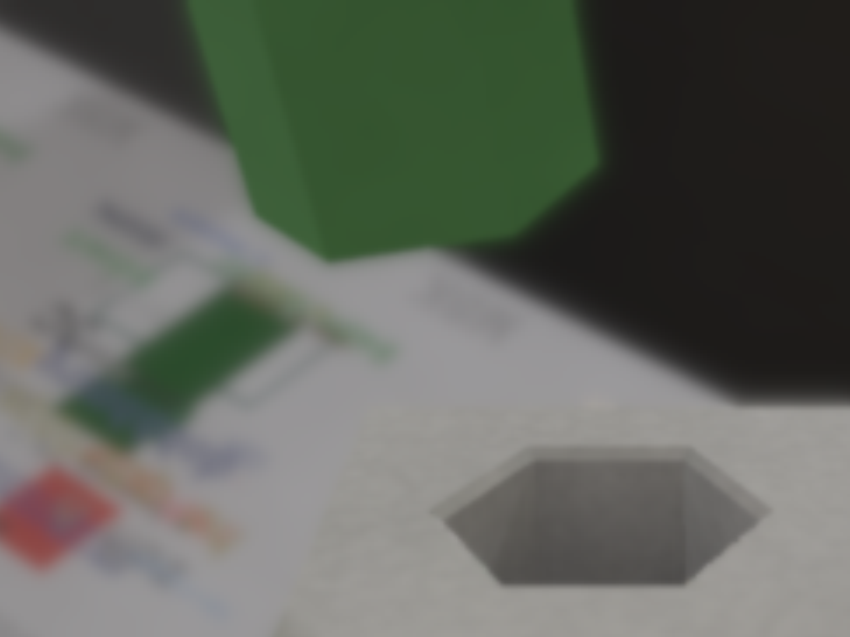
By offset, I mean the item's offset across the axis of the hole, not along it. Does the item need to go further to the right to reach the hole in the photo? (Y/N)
Y
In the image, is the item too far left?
Yes
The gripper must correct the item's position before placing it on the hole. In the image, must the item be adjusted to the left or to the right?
To the right
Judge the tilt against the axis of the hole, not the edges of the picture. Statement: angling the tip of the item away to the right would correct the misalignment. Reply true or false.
false
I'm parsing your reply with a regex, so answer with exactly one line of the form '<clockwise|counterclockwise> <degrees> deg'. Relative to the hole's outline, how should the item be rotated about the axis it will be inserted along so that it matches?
clockwise 6 deg
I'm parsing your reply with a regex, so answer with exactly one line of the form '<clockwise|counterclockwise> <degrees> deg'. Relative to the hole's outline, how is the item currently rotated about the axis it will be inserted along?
counterclockwise 6 deg
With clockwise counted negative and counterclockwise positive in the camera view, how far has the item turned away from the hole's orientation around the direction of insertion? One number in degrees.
+6°
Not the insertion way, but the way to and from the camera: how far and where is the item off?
1 mm too far from the camera
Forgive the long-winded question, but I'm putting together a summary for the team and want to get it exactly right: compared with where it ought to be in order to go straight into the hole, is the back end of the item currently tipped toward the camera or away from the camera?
Toward
